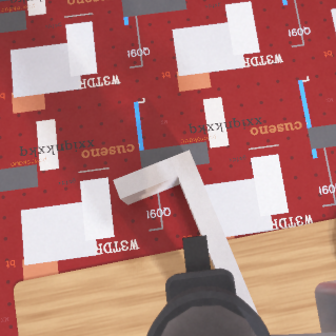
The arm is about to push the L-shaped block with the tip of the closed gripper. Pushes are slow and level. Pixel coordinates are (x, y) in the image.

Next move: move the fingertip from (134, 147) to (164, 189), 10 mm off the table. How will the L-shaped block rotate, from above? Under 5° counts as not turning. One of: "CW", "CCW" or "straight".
straight
